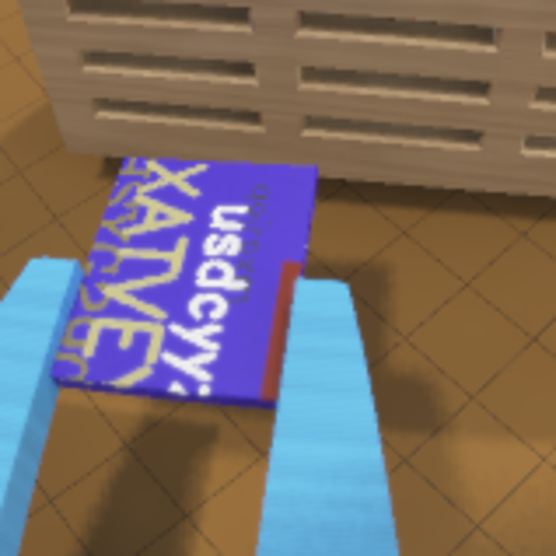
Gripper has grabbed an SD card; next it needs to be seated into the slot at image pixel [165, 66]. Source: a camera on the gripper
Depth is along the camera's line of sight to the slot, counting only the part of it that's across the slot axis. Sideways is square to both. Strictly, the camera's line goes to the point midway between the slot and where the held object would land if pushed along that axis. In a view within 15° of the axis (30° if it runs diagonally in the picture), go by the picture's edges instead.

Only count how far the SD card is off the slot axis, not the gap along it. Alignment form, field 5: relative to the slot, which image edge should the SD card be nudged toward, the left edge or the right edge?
Left edge

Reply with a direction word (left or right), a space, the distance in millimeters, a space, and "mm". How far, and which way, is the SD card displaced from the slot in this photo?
right 11 mm

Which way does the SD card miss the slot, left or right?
right

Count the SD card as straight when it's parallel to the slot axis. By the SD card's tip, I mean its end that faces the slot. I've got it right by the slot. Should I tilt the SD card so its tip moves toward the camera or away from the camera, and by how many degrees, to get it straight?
Tip toward the camera, 5°

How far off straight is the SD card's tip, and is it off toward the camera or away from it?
5°, away from the camera
